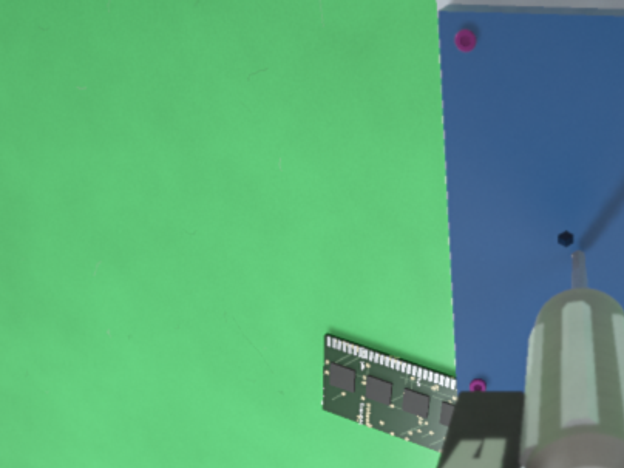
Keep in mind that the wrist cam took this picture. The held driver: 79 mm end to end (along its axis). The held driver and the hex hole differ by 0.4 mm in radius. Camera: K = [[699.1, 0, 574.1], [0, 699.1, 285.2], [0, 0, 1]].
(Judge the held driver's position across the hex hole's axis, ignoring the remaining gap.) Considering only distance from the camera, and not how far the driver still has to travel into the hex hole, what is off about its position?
It is too far from the camera
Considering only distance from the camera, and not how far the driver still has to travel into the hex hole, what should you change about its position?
Move it closer to the camera
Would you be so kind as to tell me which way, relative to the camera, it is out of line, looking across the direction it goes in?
Away from the camera
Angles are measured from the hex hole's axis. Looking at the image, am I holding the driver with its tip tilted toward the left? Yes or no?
No
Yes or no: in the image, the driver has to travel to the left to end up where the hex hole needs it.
Yes
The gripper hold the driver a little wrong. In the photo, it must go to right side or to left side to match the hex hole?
Left side
